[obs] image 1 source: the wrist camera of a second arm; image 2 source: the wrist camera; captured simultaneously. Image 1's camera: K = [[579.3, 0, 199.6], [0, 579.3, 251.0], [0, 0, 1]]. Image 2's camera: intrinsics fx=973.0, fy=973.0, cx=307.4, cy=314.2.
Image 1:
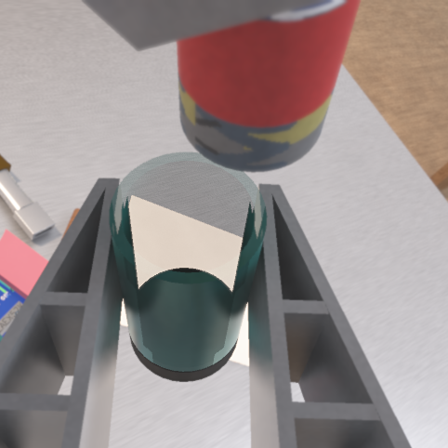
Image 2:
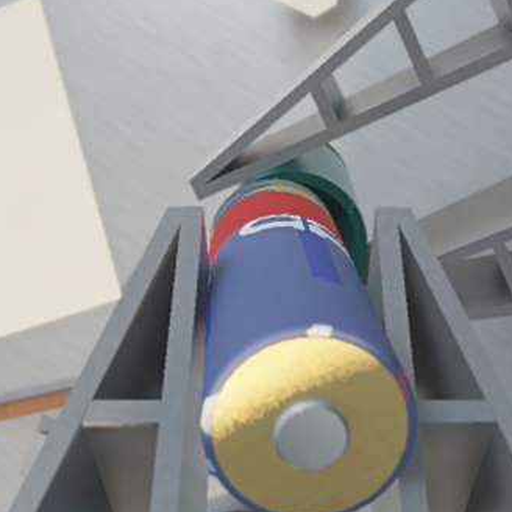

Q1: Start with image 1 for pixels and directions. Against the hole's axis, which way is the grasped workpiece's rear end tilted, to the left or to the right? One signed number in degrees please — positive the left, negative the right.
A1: 1.6
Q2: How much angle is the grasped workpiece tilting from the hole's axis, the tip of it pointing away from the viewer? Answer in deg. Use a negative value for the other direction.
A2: 3.5
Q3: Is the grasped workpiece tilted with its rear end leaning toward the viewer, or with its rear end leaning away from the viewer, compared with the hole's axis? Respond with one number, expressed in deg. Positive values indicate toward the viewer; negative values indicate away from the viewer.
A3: 3.5
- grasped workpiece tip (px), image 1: (251, 115)
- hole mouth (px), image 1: (188, 213)
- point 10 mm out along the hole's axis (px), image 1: (190, 164)
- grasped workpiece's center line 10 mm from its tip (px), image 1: (260, 37)
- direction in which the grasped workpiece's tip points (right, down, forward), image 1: [0.00, 0.45, 0.89]
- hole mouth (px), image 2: (292, 246)
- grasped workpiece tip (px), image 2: (272, 240)
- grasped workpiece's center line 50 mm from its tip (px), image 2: (310, 430)
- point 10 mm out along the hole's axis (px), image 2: (292, 266)
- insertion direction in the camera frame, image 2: [-0.02, -0.32, 0.95]
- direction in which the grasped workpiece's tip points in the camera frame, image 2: [-0.08, -0.32, 0.94]
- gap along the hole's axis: 18.5 mm
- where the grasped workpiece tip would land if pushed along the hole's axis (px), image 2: (274, 206)
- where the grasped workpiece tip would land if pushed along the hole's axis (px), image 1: (234, 217)
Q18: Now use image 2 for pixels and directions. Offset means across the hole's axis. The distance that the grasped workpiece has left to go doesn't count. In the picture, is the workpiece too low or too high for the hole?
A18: It's too high in the picture.
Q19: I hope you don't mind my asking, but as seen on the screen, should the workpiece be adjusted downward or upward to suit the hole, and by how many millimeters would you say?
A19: Downward, 5.5 mm
